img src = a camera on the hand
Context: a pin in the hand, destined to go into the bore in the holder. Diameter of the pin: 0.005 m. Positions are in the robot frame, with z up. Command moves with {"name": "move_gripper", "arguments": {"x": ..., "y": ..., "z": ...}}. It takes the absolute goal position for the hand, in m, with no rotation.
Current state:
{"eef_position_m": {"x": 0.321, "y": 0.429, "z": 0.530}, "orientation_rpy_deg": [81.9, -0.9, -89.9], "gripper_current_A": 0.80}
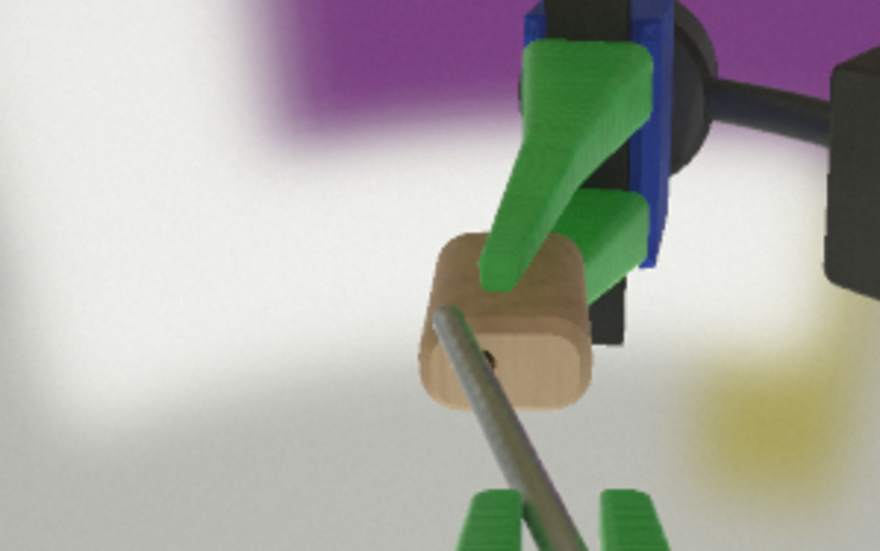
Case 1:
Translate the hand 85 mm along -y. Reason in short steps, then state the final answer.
Now at {"x": 0.321, "y": 0.429, "z": 0.530}
Move by {"x": 0.000, "y": -0.085, "z": 0.000}
x: 0.321 + 0.000 = 0.321
y: 0.429 - 0.085 = 0.344
z: 0.530 + 0.000 = 0.530
Answer: {"name": "move_gripper", "arguments": {"x": 0.321, "y": 0.344, "z": 0.530}}
